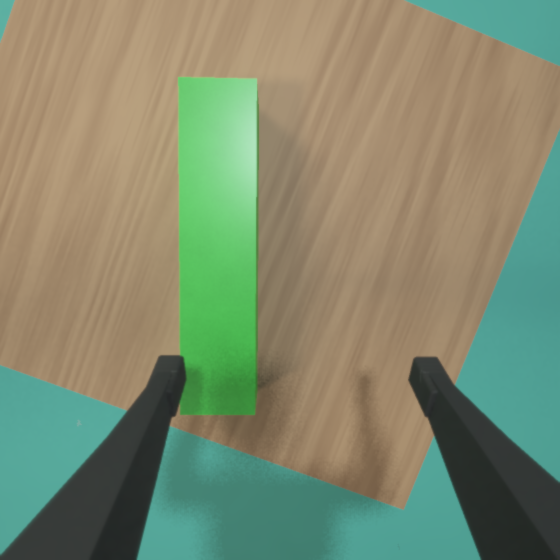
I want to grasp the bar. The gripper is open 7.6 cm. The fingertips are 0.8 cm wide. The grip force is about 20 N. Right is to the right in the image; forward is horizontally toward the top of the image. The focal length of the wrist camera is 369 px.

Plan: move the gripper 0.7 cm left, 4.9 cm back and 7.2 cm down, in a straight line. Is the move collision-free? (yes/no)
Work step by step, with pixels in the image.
Path of the gripper's tip: (298, 368) to (274, 419)
Height above the table: 7.2 cm to 0.1 cm
After 4.7 cm, a finger hits the bar at (182, 410).
Answer: no
